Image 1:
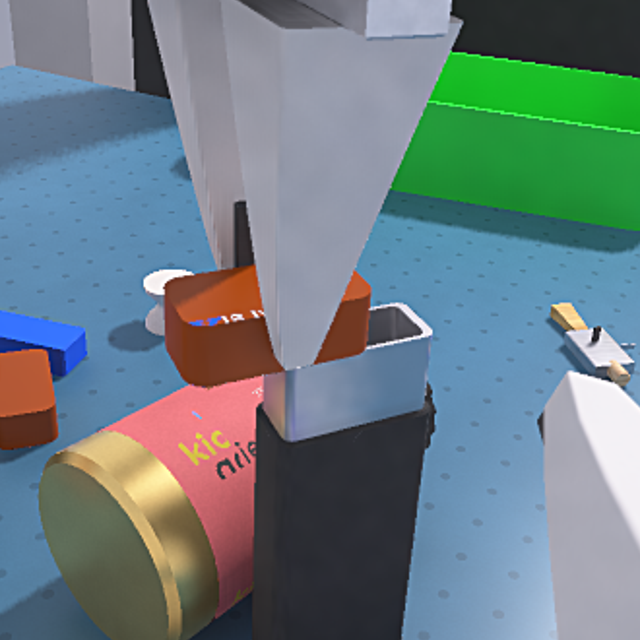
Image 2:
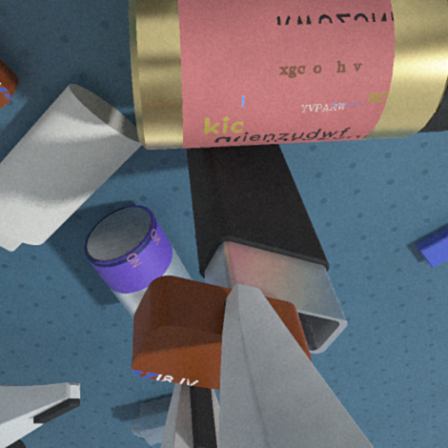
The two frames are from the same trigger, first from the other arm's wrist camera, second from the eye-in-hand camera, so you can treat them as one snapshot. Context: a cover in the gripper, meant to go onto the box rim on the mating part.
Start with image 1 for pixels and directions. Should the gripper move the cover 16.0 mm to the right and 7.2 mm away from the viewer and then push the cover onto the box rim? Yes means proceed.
Yes. It's already straight, so go ahead.
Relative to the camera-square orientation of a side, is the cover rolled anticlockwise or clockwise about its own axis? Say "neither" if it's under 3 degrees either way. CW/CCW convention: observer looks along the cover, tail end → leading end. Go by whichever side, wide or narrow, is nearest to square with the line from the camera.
Anticlockwise
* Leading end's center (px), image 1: (267, 346)
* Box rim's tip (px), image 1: (349, 331)
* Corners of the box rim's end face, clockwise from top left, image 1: (260, 328), (402, 301), (436, 334), (288, 366)
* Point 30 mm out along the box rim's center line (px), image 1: (359, 194)
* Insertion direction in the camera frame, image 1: [-0.08, 0.88, 0.46]
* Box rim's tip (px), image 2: (279, 327)
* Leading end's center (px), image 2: (215, 313)
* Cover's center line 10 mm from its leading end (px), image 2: (220, 351)
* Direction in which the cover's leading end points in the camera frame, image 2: [-0.07, -0.57, 0.82]
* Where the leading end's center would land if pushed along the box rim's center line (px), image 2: (215, 312)
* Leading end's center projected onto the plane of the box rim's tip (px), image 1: (267, 347)
